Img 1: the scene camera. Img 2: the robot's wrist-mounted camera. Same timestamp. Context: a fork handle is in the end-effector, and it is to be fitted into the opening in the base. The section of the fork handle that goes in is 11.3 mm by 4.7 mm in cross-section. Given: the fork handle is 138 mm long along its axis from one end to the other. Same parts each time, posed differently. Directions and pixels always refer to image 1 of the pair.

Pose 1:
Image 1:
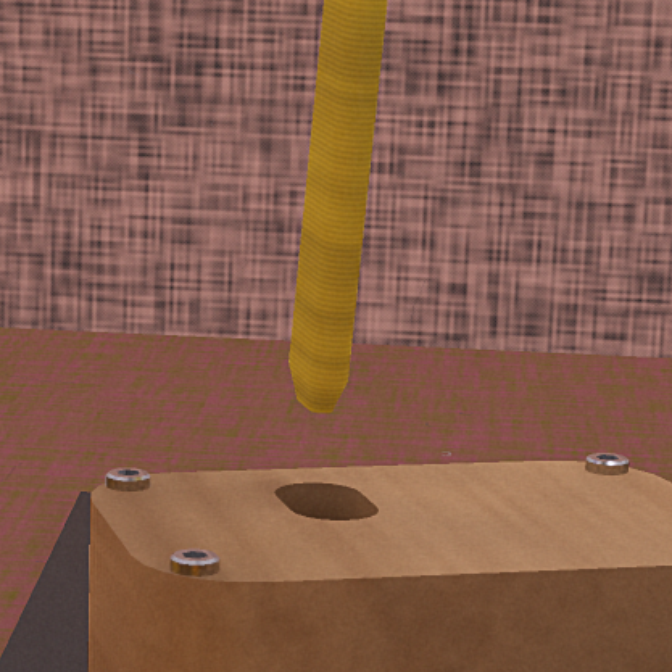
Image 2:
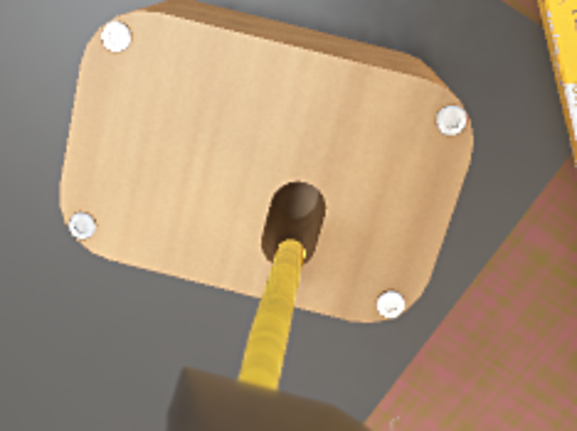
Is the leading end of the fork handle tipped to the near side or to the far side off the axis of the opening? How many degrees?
Far side, 3°

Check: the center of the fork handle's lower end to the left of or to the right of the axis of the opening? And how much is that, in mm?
Left, 1.7 mm

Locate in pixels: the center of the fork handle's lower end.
[314, 405]

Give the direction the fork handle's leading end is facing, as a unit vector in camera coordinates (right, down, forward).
[-0.08, 0.96, 0.28]

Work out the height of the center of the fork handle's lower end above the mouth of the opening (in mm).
10.3 mm

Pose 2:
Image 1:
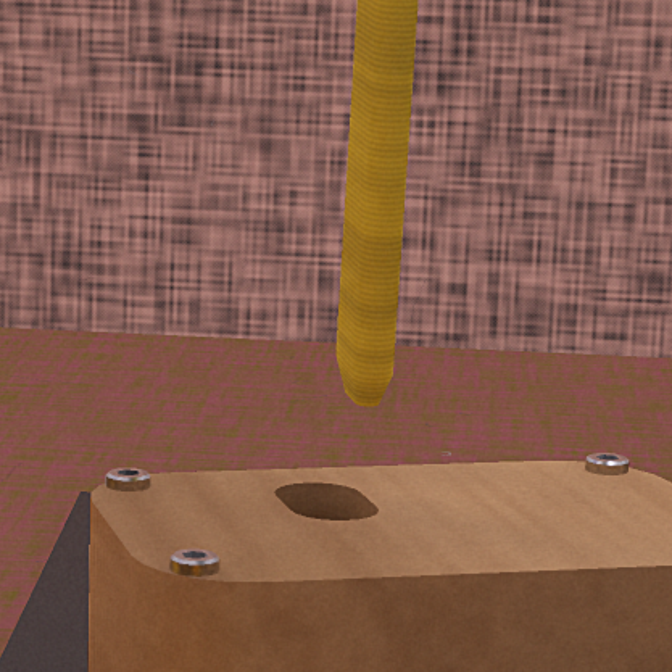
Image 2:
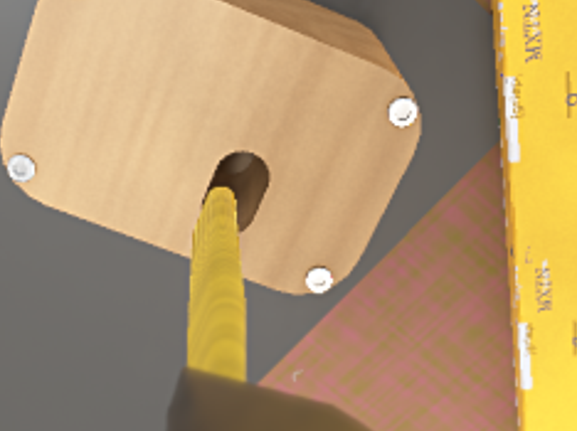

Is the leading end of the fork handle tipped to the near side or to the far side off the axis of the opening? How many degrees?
Far side, 5°

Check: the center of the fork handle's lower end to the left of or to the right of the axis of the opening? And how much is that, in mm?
Right, 3.6 mm

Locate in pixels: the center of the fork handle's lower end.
[361, 397]

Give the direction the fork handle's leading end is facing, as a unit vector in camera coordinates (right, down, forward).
[-0.04, 0.95, 0.31]

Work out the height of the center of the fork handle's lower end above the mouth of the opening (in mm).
12.0 mm

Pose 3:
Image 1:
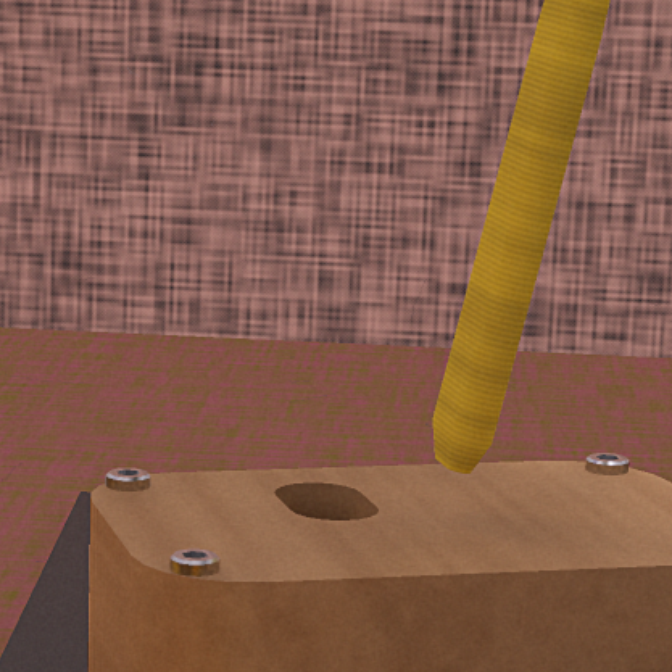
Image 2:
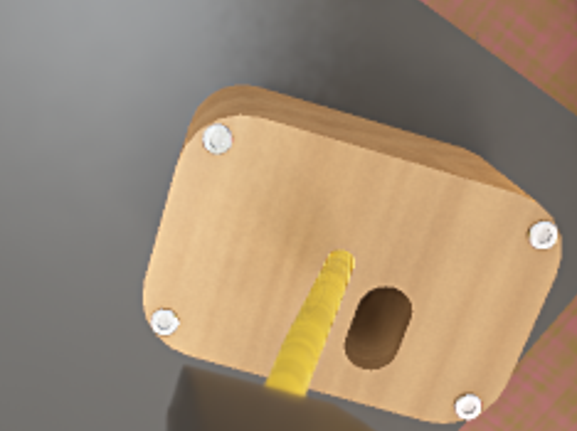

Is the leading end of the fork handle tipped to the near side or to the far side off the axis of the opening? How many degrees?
Near side, 3°

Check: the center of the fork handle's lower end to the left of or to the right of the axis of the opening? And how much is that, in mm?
Right, 14.1 mm

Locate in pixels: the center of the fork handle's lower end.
[452, 465]

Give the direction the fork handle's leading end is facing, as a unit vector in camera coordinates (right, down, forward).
[-0.23, 0.95, 0.19]

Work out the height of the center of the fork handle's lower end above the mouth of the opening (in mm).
6.2 mm
